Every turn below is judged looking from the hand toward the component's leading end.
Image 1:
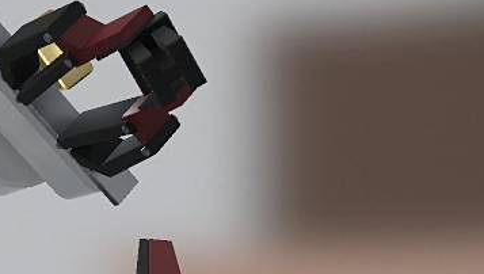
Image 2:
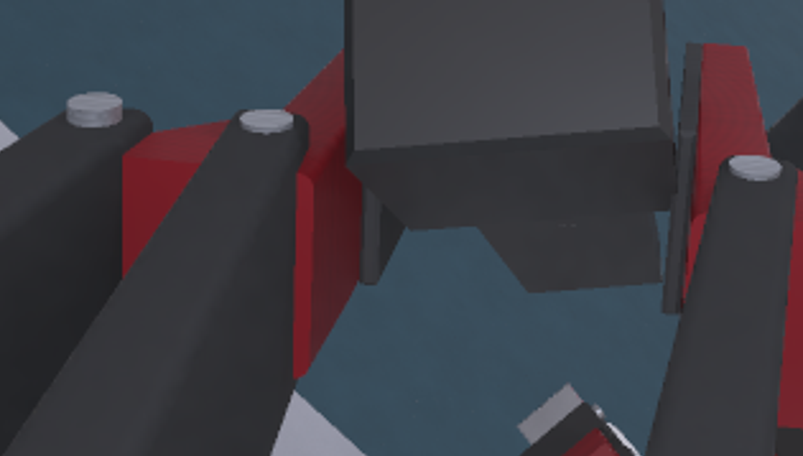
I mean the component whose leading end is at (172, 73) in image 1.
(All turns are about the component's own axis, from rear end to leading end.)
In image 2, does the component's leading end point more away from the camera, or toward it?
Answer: Away
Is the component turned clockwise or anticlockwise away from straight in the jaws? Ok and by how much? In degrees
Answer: Anticlockwise, 9.6°
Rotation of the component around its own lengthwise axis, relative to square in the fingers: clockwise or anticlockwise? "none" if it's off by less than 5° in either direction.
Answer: Anticlockwise
